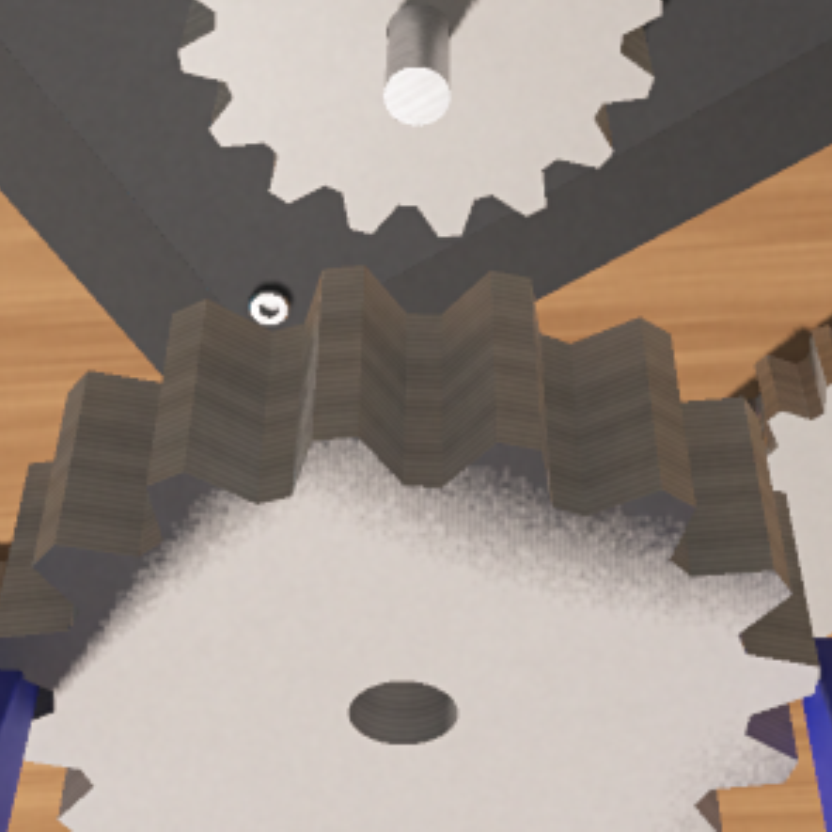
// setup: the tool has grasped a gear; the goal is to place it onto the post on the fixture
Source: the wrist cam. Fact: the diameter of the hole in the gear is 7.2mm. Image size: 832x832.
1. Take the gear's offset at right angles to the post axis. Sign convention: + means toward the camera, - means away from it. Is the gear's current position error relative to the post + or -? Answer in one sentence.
The error is +.

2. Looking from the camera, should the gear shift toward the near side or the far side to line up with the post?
Far side

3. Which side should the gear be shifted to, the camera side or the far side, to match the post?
The far side, 1.4 mm.

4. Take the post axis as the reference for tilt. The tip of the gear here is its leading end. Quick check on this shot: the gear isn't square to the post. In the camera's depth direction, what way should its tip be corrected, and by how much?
Away from the camera, 10°
